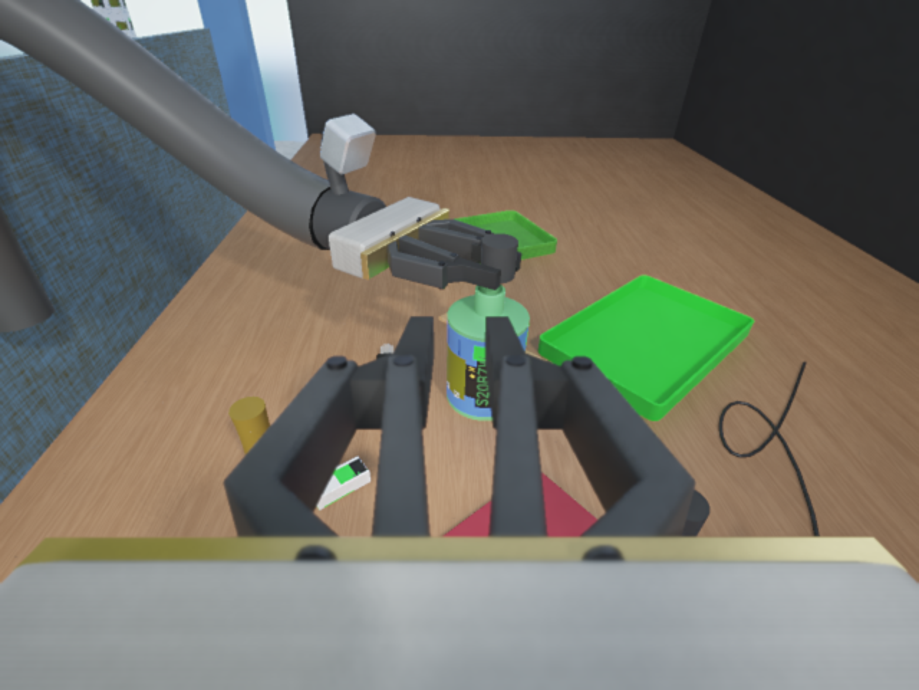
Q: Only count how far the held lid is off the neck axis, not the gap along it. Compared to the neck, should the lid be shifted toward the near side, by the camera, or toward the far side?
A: Toward the near side, 8.9 mm.
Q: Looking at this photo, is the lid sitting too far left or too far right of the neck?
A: It's sitting too far right.
